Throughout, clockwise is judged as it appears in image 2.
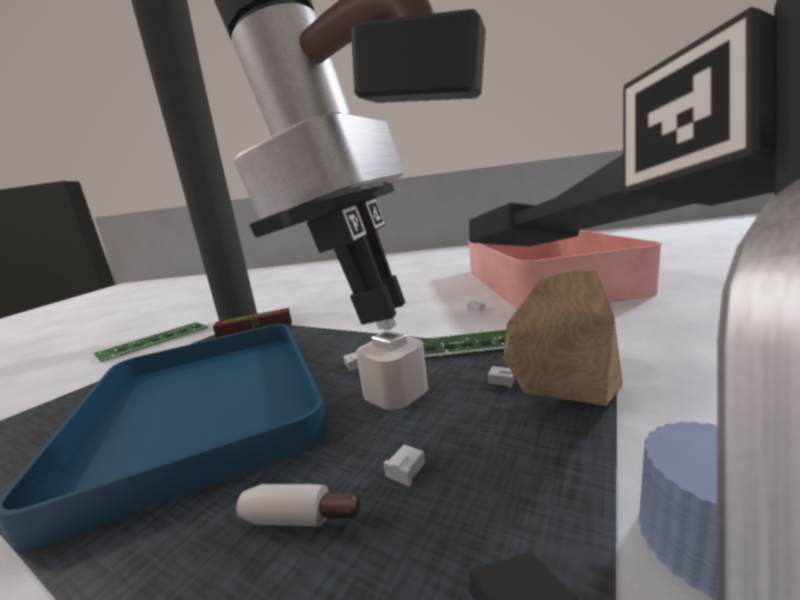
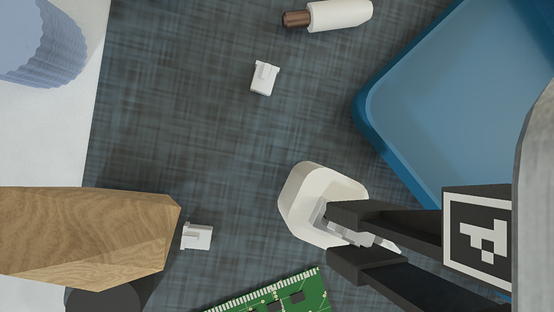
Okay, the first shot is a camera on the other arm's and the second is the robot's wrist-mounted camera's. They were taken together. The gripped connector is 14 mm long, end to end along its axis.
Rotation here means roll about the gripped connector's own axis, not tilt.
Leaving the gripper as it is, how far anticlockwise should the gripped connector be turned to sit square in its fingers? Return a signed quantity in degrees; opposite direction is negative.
27

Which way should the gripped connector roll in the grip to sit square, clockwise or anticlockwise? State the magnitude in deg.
27 degrees anticlockwise
